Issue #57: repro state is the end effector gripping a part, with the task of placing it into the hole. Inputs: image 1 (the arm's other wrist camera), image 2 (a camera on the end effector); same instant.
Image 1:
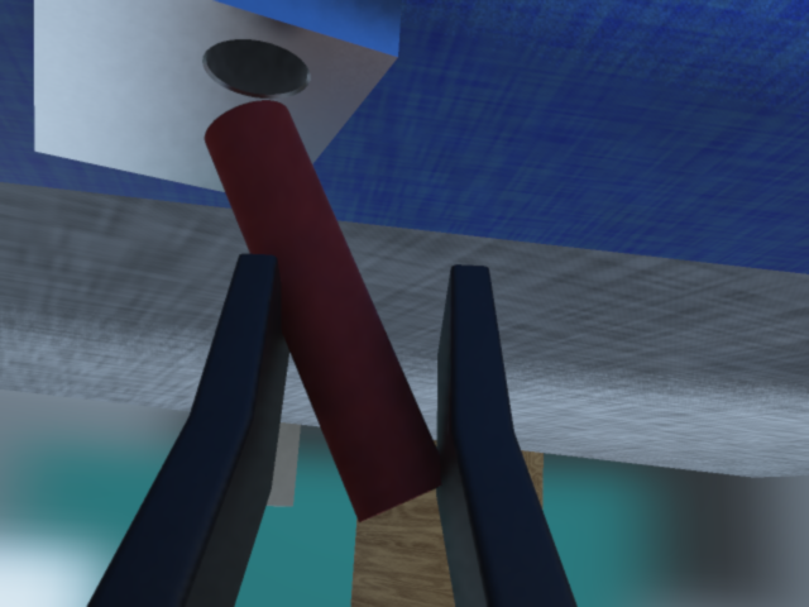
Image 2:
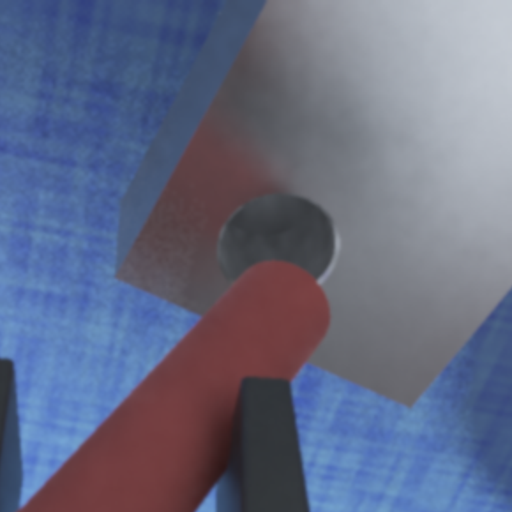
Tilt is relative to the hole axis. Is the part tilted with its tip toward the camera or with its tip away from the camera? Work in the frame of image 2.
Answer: It's tilted 8.6° with its tip away from the camera.
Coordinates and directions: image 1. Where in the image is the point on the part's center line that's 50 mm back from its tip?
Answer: [401, 492]
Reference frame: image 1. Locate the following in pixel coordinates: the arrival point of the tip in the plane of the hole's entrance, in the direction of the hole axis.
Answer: [255, 62]
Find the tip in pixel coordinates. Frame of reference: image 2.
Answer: [281, 308]
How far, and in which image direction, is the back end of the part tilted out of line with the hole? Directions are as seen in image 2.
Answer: 25.5° to the left
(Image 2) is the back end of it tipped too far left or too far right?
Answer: left
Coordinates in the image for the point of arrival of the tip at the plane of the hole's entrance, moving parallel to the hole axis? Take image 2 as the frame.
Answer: [274, 265]
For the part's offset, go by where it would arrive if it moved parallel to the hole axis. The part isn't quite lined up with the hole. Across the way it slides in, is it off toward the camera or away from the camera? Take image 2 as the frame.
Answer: away
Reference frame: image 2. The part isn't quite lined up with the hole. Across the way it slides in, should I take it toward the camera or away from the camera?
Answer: toward
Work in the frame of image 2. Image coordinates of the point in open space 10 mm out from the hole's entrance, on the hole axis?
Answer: [285, 294]
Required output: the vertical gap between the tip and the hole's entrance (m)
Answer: 0.010 m
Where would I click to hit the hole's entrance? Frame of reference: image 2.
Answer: [278, 249]
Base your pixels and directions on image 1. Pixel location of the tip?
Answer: [247, 127]
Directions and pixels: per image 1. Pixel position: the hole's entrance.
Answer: [256, 70]
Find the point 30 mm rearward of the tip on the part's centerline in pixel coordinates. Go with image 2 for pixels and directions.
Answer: [158, 455]
